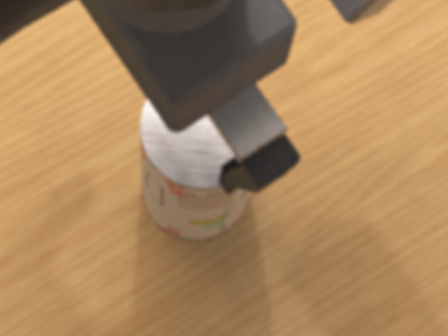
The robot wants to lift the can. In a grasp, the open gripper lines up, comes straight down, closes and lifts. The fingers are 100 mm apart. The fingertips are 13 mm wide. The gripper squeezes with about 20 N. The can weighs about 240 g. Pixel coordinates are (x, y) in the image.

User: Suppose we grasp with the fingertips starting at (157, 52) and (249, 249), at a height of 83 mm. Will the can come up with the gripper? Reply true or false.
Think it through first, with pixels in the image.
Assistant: Way in: clear.
The fingers overlap it by 51 mm from their tips.
Width at the pads: 52 mm
Once gripped, the pads press on it head-on.
Weight: about 240 g
Center of mass: (198, 159), 2 mm horizontally from the middle of where it's gripped
The pads can hold that.
Answer: true
